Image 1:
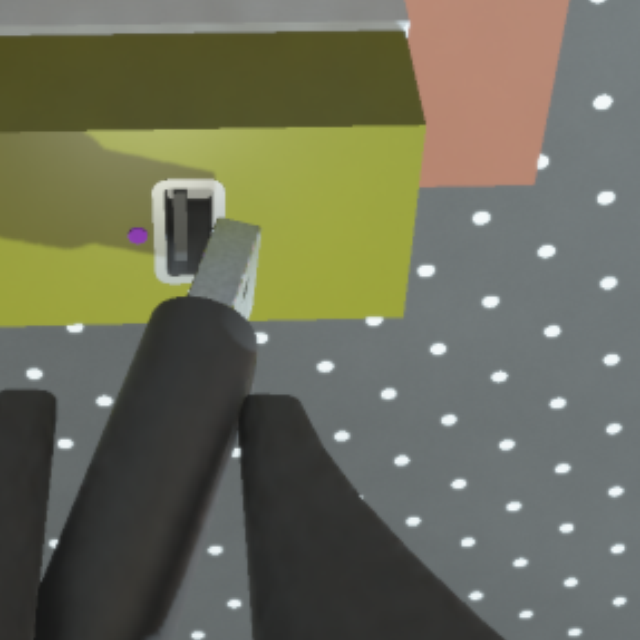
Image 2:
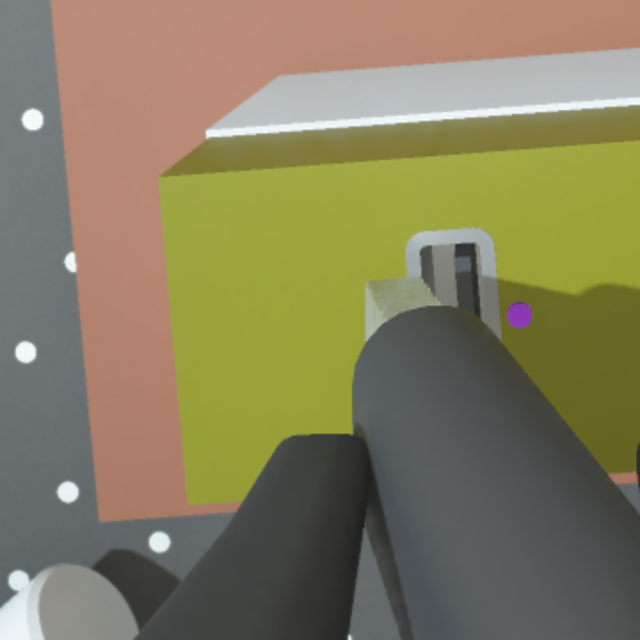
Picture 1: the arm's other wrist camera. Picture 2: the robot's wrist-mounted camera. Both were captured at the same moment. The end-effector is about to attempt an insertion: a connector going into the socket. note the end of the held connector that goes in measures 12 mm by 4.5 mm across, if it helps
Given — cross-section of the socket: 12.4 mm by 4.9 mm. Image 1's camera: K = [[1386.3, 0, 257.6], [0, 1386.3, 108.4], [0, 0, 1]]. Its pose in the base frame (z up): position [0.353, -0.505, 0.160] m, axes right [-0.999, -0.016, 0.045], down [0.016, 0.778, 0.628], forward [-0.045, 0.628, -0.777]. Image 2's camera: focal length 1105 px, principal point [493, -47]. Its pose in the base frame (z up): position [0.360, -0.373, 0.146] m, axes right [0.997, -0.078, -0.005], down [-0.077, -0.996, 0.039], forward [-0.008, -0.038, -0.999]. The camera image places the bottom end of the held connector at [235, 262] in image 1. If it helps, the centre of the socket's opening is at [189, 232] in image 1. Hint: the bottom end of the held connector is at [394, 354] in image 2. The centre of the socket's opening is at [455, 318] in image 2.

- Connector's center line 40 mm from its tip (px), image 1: [107, 616]
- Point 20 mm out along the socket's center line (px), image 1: [190, 385]
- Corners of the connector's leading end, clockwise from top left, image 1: [217, 214], [262, 224], [252, 308], [210, 297]
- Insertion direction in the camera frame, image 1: [-0.05, -0.63, 0.78]
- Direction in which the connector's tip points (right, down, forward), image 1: [0.24, -0.61, 0.76]
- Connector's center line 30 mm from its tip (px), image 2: [504, 566]
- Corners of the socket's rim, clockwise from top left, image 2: [419, 246], [479, 241], [491, 391], [431, 395]
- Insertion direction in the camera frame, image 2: [0.01, -0.04, 1.00]
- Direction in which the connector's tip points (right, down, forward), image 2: [-0.28, -0.01, 0.96]
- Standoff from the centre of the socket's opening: 5 mm
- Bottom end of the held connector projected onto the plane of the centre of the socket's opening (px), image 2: [399, 330]
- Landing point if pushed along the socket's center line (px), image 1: [234, 227]

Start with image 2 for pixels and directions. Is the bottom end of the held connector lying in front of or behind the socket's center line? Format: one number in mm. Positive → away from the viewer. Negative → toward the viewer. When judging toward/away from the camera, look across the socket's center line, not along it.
2

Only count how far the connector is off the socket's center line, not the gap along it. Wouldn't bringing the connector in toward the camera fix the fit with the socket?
Yes

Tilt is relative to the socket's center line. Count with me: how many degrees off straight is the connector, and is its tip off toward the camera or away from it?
4 degrees, away from the camera.

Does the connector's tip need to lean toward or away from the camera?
It needs to lean toward the camera.

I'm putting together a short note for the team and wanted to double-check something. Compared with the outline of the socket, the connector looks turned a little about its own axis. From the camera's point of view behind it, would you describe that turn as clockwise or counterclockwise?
Clockwise

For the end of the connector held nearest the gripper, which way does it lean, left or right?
right

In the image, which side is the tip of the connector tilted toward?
Left

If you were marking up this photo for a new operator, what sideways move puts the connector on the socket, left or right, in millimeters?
Right, 4 mm

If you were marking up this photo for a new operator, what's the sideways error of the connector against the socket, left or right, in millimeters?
Left, 4 mm

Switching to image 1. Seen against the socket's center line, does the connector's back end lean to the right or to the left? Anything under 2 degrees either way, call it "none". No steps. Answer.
Left

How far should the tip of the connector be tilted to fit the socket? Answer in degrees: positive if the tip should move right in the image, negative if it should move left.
-16°

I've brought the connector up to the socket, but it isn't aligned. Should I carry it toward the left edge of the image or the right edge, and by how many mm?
The left edge, 5 mm

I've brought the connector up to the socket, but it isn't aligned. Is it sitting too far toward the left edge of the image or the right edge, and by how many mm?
The right edge, 5 mm

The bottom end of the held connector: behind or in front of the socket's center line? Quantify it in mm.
In front, 1 mm
